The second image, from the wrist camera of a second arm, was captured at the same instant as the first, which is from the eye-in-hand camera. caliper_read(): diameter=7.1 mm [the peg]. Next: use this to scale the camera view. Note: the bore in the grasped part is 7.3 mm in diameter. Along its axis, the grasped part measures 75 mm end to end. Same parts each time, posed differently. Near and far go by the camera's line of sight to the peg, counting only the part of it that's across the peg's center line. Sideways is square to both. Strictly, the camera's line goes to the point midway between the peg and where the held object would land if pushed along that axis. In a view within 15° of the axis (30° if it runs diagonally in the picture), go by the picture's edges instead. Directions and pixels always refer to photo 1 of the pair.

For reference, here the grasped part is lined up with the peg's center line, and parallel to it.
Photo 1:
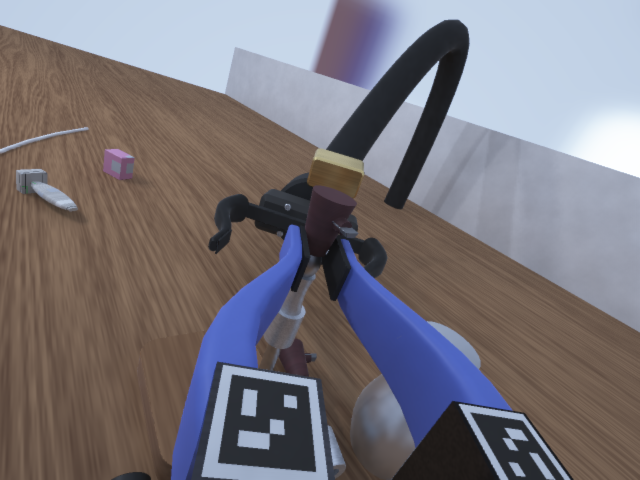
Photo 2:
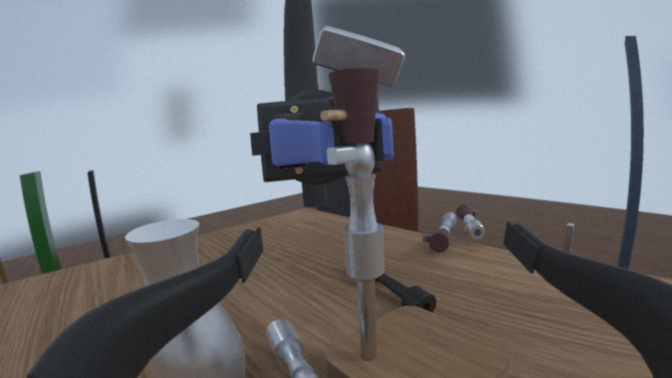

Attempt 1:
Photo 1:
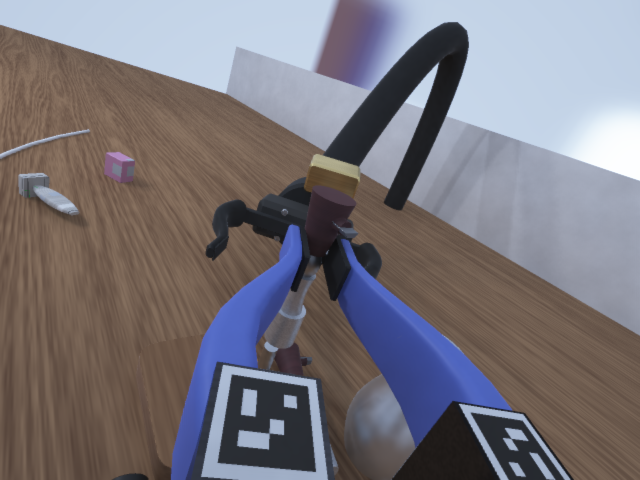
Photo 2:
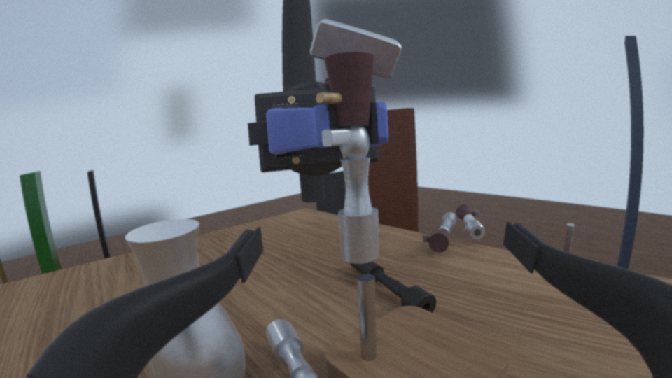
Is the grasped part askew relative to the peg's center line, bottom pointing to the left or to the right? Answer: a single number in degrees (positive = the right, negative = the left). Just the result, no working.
0

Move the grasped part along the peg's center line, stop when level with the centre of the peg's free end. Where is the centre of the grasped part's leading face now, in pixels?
(273, 349)

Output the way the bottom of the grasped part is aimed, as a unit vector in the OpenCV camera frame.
[-0.33, 0.86, 0.39]

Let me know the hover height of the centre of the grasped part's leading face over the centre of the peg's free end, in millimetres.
8.7

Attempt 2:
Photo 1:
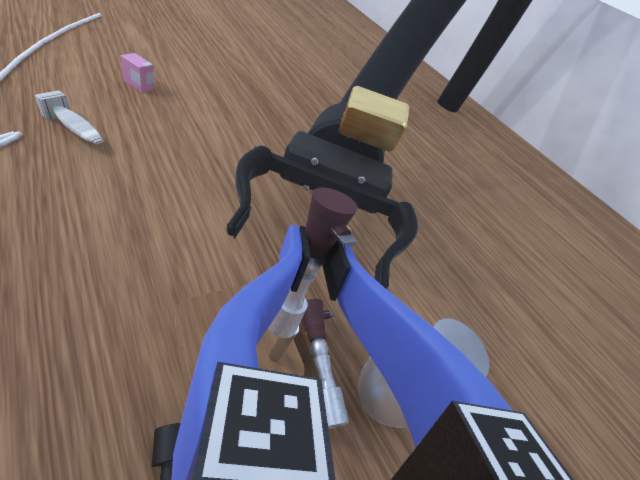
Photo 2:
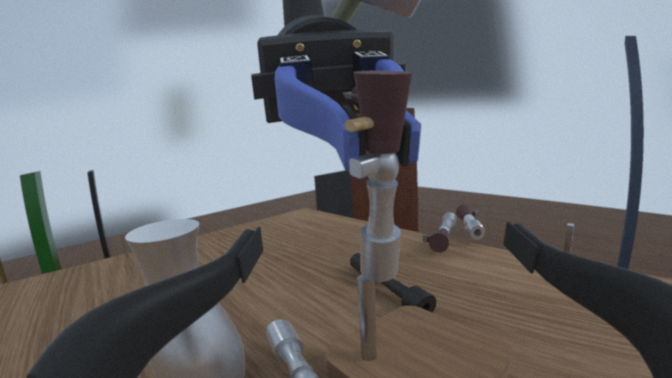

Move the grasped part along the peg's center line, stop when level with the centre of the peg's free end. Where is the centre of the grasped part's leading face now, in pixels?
(281, 327)

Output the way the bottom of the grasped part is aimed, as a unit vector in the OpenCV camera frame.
[-0.32, 0.79, 0.53]

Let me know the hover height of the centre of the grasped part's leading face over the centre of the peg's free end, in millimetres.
1.8
